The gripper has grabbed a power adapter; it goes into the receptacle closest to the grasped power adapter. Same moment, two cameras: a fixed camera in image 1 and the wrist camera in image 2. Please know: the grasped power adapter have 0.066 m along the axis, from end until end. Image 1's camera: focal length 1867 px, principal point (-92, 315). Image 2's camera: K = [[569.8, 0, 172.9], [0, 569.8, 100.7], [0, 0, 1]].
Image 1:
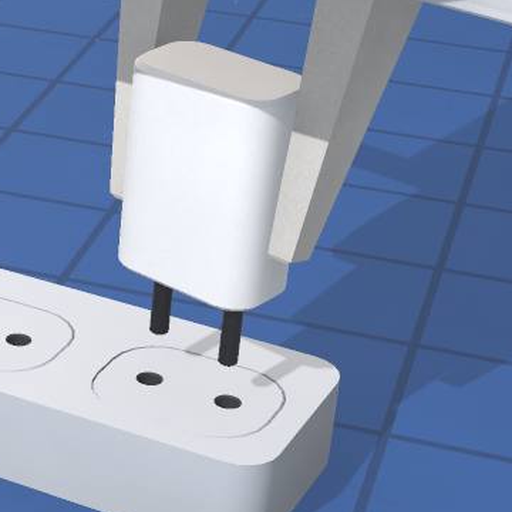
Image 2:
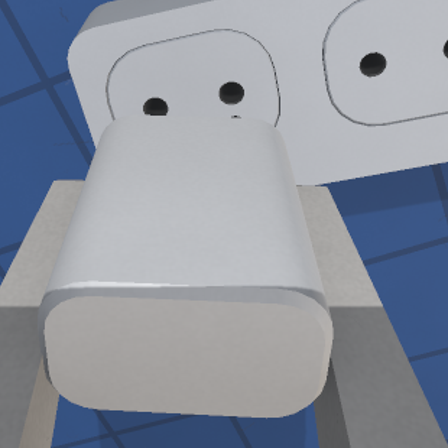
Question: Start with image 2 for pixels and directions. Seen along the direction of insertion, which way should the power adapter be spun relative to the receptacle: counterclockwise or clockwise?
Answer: It should be spun counterclockwise.
